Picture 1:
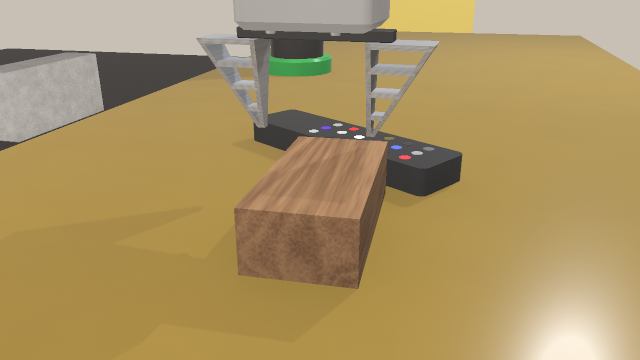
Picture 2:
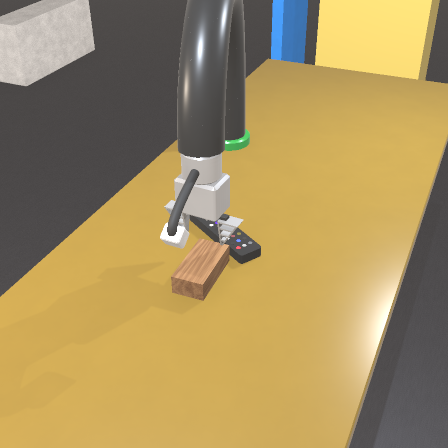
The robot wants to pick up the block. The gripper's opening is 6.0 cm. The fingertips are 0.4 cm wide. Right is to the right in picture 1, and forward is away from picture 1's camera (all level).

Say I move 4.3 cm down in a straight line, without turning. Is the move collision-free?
No.
